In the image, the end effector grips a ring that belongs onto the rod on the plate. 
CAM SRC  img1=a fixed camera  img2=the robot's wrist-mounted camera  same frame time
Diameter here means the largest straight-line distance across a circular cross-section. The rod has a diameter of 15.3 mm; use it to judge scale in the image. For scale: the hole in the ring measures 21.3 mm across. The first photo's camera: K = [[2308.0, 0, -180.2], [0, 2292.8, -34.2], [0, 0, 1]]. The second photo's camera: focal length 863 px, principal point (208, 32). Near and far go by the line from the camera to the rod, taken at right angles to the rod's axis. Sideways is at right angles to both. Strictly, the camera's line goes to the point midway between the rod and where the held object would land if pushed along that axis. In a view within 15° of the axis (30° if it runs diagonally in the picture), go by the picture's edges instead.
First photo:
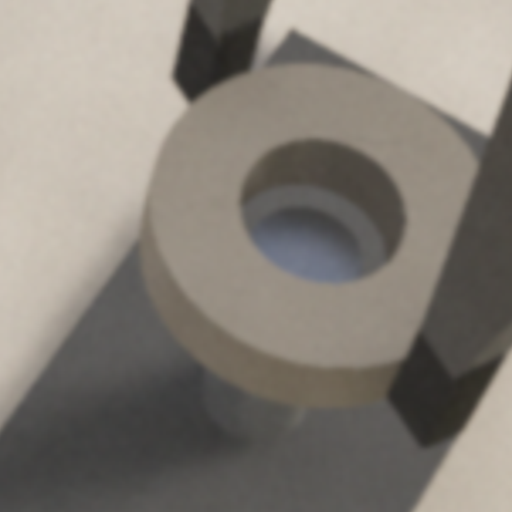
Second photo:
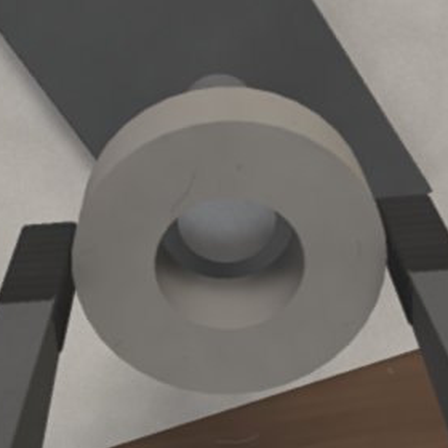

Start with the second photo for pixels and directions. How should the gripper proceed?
It's lined up and straight, so guide it straight on.
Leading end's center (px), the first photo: (306, 254)
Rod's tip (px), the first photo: (305, 256)
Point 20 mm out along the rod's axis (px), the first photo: (332, 182)
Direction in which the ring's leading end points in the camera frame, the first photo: [0.00, 0.57, 0.82]
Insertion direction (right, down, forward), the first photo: [0.00, 0.57, 0.82]
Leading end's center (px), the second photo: (226, 219)
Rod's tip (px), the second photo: (226, 219)
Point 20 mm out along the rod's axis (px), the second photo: (232, 296)
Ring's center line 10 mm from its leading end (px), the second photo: (229, 255)
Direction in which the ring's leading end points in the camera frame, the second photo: [-0.02, -0.31, 0.95]
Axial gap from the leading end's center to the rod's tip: 0.3 mm
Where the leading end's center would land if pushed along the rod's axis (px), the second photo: (226, 218)
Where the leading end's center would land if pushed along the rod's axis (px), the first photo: (305, 255)
